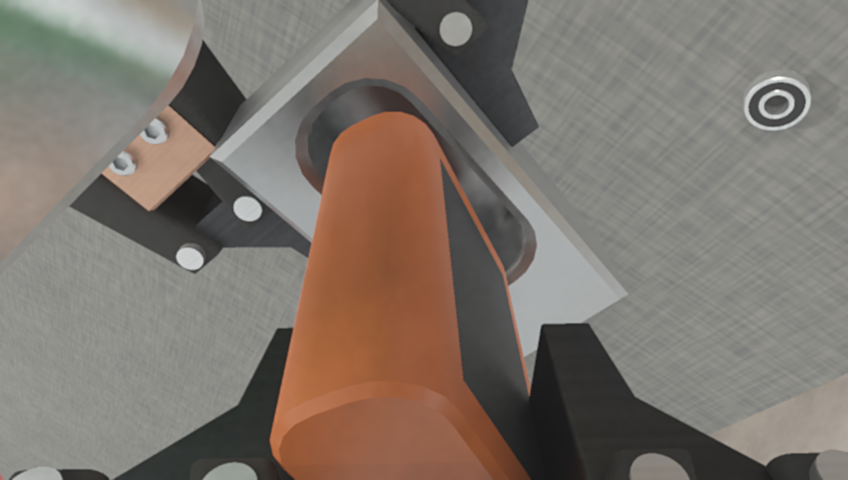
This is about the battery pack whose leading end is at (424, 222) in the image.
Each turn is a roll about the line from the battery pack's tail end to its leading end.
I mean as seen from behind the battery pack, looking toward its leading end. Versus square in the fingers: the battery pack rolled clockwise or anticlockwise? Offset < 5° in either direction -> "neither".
Anticlockwise
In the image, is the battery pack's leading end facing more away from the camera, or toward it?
Away
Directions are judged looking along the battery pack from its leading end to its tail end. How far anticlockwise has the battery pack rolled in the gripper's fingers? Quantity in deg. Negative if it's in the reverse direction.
-26
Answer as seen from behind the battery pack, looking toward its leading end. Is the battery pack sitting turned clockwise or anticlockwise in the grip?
Anticlockwise
